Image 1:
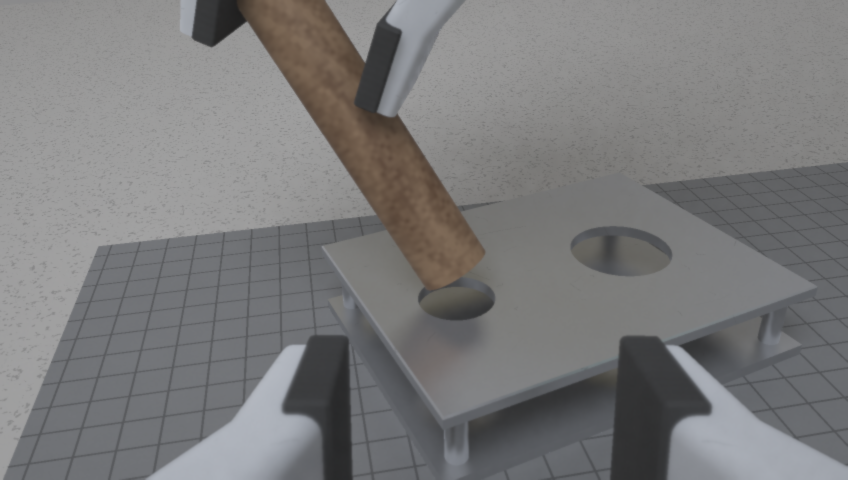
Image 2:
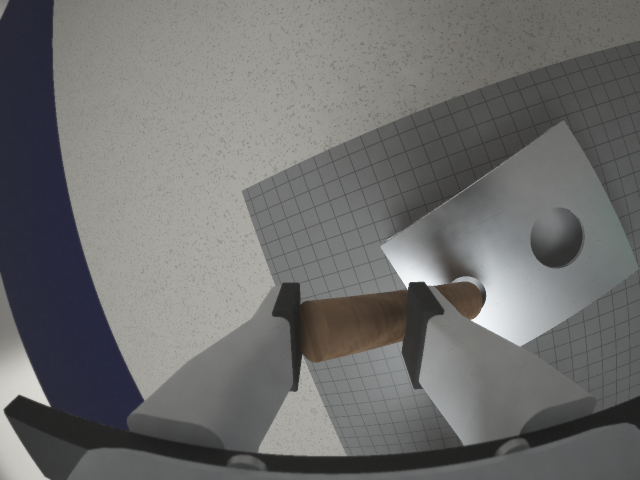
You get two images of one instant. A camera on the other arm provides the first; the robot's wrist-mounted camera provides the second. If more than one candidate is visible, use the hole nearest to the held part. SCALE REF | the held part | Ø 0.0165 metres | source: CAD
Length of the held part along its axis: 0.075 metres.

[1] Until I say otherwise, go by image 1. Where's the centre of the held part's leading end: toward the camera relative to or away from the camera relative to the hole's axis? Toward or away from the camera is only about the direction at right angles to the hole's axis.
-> away

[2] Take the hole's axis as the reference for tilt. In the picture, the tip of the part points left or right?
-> right

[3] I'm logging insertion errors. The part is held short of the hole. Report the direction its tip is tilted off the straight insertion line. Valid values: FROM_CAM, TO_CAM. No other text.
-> TO_CAM

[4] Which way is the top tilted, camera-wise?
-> Away from the camera.

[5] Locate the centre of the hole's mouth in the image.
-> (456, 297)

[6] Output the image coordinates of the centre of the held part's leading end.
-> (455, 269)

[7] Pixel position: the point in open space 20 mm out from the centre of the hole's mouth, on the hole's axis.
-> (455, 223)

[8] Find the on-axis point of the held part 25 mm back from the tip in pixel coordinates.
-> (396, 179)

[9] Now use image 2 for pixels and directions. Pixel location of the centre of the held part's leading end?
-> (465, 301)

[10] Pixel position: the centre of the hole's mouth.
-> (465, 296)

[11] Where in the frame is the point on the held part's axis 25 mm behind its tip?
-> (429, 309)

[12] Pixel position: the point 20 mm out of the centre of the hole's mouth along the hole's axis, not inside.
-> (466, 313)

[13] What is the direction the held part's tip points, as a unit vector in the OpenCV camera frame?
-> [0.81, 0.02, 0.59]

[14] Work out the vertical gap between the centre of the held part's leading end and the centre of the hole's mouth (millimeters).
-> 7.6 mm

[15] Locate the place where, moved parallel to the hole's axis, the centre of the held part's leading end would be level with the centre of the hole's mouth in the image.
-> (465, 295)

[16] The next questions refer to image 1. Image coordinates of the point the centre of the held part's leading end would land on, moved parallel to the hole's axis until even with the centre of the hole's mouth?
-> (455, 296)

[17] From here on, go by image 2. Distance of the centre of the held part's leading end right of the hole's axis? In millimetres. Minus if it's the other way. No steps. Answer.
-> -0.2
